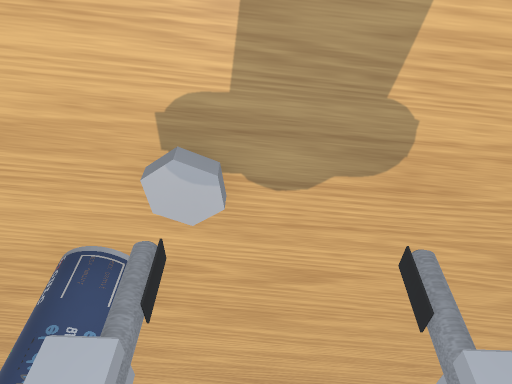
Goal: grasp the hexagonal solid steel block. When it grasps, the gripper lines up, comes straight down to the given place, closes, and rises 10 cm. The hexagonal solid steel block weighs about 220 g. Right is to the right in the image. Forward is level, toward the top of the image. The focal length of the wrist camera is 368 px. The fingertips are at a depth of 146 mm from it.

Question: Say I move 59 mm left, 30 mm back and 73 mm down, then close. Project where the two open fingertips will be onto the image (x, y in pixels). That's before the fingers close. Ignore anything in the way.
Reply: (102, 185) and (257, 190)

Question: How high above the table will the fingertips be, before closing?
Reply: 20 mm

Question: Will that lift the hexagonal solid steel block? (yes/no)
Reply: no
